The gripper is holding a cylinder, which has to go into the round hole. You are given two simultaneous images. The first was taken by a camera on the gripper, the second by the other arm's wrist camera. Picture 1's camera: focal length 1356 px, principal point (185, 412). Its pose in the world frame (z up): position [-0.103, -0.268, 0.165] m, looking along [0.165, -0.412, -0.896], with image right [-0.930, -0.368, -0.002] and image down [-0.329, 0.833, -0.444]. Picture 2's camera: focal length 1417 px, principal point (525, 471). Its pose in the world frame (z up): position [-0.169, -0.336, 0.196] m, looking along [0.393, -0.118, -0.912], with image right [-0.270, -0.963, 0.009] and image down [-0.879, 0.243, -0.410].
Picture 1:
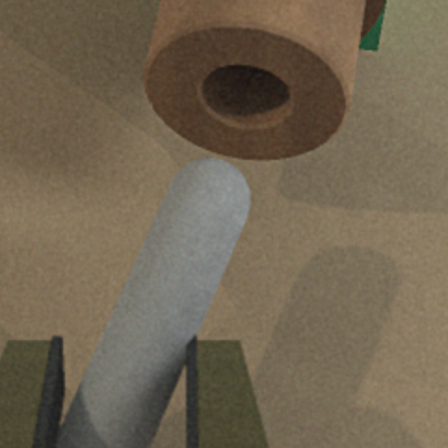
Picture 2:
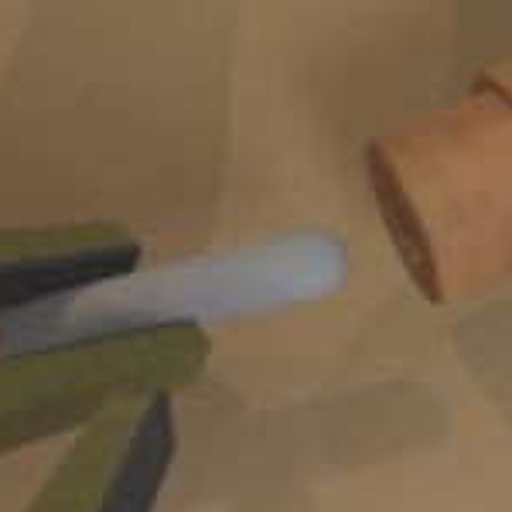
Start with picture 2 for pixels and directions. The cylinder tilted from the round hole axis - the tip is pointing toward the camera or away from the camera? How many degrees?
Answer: toward, 7.3°
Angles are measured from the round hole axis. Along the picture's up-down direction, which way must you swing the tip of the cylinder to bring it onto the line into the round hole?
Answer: Upward
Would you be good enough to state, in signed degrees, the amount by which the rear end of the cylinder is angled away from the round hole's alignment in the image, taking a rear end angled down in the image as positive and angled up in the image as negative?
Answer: -8.3°
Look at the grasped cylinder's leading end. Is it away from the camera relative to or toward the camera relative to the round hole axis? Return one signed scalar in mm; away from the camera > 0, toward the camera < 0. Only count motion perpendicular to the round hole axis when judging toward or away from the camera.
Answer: 3.0
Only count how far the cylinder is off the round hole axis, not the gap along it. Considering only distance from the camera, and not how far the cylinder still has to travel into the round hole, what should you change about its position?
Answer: Move it closer to the camera
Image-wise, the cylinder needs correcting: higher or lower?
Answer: Higher
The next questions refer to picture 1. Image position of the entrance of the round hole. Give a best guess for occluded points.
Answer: (245, 97)
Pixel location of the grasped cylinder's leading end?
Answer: (222, 168)
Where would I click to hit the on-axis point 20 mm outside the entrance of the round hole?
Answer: (212, 272)
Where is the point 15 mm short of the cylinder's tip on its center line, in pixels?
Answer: (167, 296)
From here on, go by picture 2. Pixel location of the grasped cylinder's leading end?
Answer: (348, 253)
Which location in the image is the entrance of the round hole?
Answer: (401, 225)
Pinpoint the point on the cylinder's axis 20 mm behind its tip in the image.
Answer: (177, 298)
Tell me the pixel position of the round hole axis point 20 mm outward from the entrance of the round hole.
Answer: (238, 295)
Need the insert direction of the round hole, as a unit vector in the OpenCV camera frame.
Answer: [0.89, -0.42, 0.20]
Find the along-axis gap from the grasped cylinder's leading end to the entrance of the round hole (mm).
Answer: 6.4 mm
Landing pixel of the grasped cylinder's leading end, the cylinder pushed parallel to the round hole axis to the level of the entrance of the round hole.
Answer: (399, 232)
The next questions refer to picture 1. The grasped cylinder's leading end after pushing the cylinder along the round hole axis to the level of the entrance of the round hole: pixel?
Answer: (232, 115)
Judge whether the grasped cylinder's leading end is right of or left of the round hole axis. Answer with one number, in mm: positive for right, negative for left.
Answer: -0.9
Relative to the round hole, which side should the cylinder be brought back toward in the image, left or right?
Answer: Right
